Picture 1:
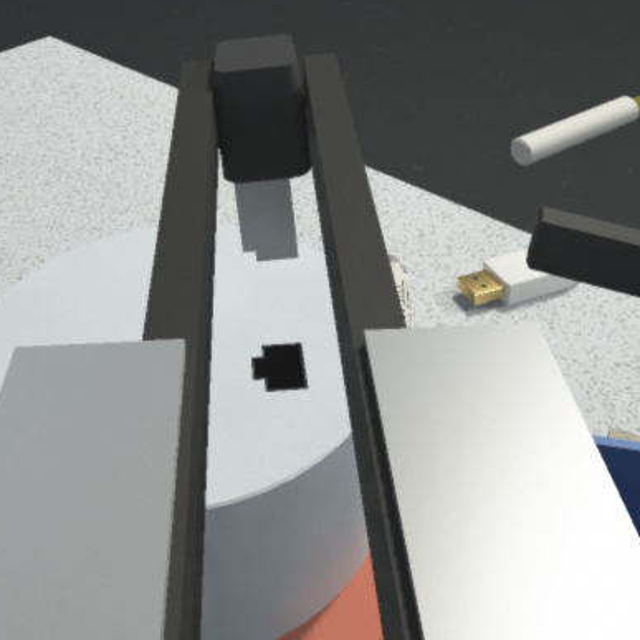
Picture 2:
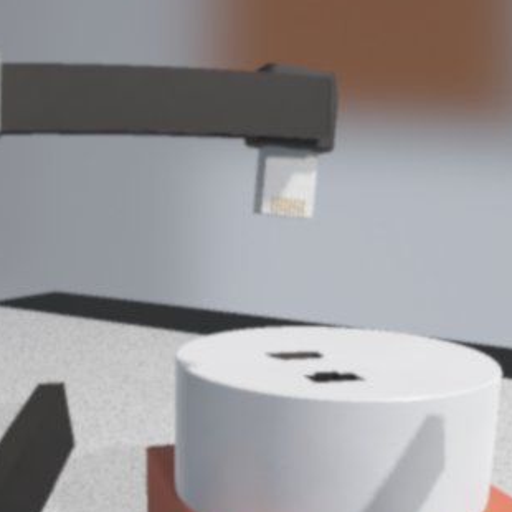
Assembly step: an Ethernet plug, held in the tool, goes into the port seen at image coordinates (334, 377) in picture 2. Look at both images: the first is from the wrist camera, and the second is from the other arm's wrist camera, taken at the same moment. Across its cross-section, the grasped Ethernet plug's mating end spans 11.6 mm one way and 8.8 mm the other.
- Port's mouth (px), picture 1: (284, 366)
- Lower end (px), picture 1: (276, 242)
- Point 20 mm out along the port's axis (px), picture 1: (279, 279)
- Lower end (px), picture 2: (282, 216)
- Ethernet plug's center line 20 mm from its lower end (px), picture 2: (290, 127)
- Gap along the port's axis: 37.2 mm
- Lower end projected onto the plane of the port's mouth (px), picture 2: (276, 380)
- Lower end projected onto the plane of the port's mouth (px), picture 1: (285, 420)
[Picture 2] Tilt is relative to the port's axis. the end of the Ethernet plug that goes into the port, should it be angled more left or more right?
right
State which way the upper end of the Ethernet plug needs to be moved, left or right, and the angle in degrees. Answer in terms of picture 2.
Left, 3 degrees
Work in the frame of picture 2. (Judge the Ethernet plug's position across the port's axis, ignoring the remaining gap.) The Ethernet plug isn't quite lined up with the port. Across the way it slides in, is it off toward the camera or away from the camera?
toward
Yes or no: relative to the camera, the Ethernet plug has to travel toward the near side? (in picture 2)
No
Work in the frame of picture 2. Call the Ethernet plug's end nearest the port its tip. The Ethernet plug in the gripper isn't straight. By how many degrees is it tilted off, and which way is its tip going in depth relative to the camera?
5°, tip toward the camera
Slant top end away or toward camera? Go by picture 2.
toward
